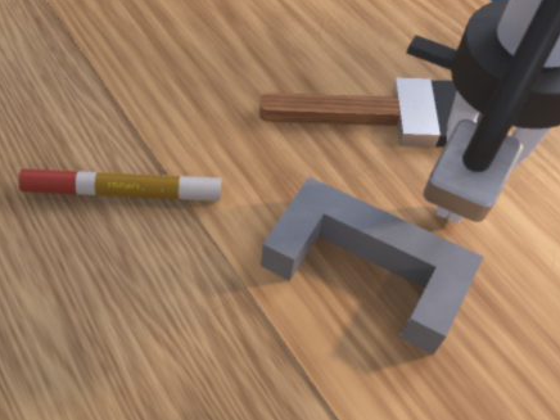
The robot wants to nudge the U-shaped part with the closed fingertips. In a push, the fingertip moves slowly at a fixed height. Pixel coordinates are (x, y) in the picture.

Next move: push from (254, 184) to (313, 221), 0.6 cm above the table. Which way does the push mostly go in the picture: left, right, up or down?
right

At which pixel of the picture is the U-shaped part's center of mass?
(373, 252)

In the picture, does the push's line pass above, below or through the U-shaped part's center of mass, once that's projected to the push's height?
Through it

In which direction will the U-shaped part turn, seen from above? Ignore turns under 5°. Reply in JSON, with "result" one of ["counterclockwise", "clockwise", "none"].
{"result": "none"}
